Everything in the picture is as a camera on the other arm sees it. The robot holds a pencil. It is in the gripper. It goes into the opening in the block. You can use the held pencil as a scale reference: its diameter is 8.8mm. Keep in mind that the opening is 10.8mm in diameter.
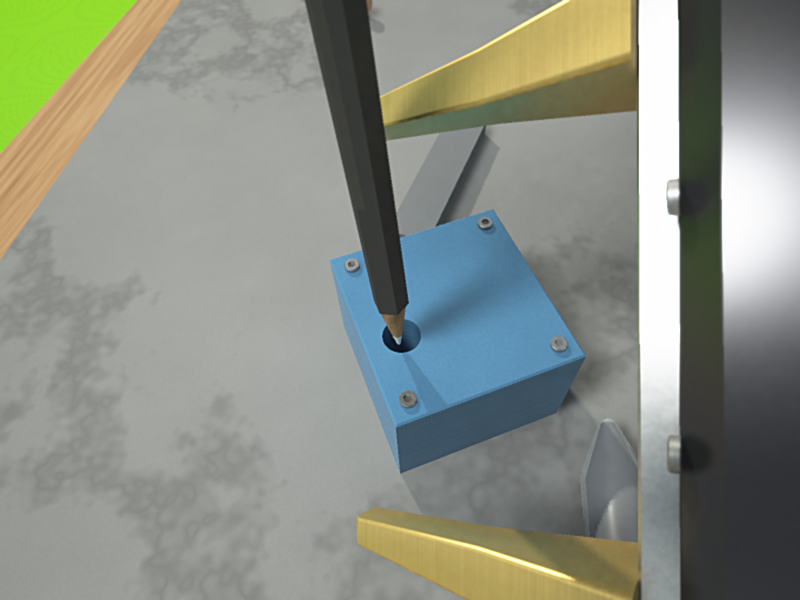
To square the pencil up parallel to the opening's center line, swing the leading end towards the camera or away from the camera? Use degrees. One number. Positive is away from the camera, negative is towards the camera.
+1
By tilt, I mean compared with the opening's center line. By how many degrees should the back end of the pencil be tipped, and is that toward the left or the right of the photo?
4°, toward the right.
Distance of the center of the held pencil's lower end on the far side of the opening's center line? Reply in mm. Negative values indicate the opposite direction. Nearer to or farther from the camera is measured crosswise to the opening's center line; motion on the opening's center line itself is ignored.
-2.3
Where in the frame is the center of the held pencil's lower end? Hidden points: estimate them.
(398, 342)
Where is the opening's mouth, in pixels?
(401, 335)
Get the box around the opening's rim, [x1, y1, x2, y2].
[382, 319, 421, 352]
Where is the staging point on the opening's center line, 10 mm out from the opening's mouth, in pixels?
(400, 316)
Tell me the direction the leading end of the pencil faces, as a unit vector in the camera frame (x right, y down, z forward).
[0.09, 0.55, 0.83]
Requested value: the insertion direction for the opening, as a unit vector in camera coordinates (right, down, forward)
[0.02, 0.54, 0.84]
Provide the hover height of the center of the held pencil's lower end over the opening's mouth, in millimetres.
0.2 mm
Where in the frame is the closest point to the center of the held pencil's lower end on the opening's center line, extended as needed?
(401, 335)
